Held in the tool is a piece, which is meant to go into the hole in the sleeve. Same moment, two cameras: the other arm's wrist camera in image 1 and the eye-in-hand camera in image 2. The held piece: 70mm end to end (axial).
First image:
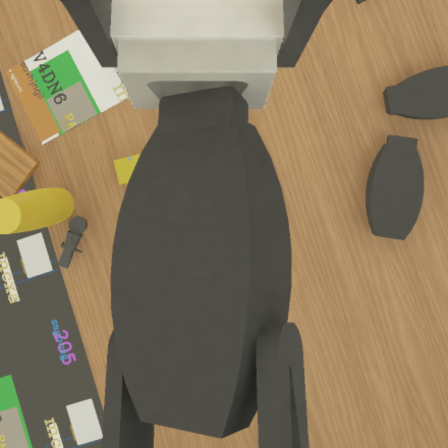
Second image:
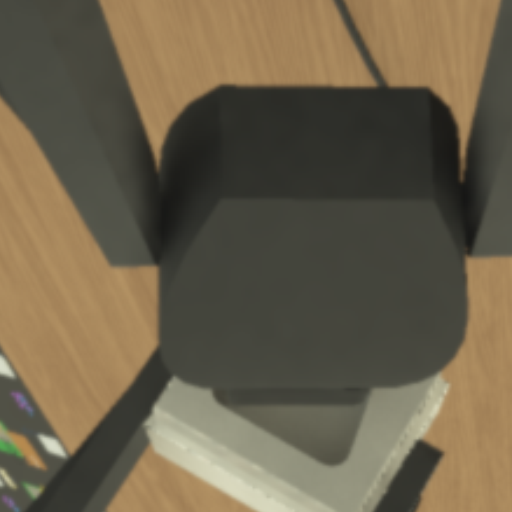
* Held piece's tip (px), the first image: (207, 99)
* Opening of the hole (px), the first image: (198, 92)
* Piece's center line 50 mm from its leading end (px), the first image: (198, 321)
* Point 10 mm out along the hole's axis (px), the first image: (197, 134)
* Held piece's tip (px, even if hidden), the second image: (296, 363)
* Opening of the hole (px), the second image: (298, 390)
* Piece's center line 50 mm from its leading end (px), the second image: (314, 228)
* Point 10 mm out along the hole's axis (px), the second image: (299, 369)
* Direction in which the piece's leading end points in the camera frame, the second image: [-0.08, 0.20, 0.98]
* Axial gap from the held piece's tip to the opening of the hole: 0.6 mm
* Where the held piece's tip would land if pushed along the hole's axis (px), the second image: (296, 364)
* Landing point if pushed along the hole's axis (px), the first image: (207, 97)

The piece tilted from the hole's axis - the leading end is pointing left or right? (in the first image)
Right

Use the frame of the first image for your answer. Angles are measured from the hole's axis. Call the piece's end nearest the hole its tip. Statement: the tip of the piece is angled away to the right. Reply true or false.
true

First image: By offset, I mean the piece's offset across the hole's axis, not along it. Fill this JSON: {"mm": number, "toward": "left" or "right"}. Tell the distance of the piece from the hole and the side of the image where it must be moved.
{"mm": 2.3, "toward": "left"}

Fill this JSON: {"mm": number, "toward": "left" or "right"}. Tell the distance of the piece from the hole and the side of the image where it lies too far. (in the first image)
{"mm": 2.3, "toward": "right"}

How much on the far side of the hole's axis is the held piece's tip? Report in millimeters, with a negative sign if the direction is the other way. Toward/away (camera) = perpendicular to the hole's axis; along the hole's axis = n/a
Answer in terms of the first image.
3.2

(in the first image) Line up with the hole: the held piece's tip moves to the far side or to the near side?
Near side

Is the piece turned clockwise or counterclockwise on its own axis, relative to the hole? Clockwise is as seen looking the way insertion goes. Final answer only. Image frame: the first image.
Counterclockwise

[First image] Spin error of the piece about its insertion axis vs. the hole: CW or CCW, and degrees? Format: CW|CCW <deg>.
CCW 32

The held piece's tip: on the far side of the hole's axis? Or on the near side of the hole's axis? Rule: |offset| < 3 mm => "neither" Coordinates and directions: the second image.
Far side

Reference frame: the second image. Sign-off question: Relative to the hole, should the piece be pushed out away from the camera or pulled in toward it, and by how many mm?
In toward the camera, 3.9 mm
